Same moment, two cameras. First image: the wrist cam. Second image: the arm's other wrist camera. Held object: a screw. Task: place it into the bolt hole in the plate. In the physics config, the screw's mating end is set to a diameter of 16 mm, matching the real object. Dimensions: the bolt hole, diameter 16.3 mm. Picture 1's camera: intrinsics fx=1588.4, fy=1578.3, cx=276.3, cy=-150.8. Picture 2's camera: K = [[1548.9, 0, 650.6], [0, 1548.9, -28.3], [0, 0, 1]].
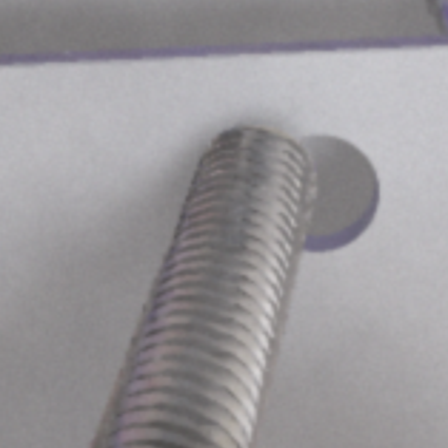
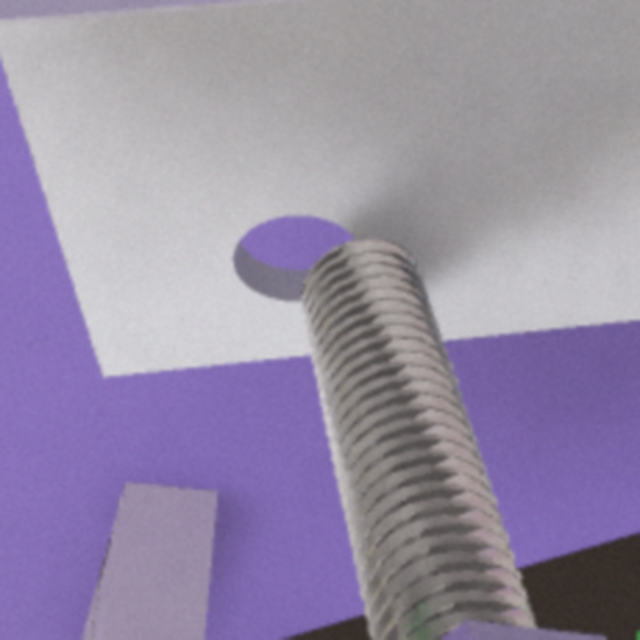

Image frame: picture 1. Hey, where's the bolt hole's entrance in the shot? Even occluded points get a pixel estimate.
[318, 193]

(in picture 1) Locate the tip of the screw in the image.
[259, 173]

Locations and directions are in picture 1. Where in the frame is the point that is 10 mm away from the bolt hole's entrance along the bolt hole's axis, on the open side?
[322, 221]

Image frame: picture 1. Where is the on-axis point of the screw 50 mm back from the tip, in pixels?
[180, 428]

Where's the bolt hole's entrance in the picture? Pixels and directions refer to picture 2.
[297, 259]

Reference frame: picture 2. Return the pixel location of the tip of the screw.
[360, 285]

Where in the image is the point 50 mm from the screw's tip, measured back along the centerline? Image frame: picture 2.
[436, 567]

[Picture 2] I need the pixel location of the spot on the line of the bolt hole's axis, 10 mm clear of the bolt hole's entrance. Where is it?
[294, 319]

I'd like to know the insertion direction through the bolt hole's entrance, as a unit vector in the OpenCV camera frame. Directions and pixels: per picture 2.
[-0.14, -0.60, 0.79]

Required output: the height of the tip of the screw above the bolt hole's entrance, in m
0.0021 m

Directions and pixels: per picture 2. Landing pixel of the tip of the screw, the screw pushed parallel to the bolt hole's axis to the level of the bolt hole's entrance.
[360, 274]

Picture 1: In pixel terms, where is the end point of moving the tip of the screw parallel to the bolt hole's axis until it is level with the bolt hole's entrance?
[258, 167]

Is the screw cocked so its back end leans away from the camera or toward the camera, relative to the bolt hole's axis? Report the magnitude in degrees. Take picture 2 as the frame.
Toward, 12.5°

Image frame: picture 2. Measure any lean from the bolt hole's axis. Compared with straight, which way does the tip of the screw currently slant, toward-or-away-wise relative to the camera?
Away from the camera

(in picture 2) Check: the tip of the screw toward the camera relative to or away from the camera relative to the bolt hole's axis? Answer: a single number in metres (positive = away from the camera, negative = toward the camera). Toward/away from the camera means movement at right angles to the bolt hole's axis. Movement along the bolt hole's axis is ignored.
0.0028

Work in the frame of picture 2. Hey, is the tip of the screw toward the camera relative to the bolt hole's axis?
No

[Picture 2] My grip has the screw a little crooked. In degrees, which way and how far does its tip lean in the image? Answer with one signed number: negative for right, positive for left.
8.9°

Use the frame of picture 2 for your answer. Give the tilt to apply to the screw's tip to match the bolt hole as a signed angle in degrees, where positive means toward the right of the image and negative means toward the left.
+8.9°

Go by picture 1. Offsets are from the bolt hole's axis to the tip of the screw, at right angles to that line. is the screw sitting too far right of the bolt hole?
no

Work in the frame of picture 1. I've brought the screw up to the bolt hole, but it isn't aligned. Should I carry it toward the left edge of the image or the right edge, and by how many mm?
The right edge, 7.4 mm
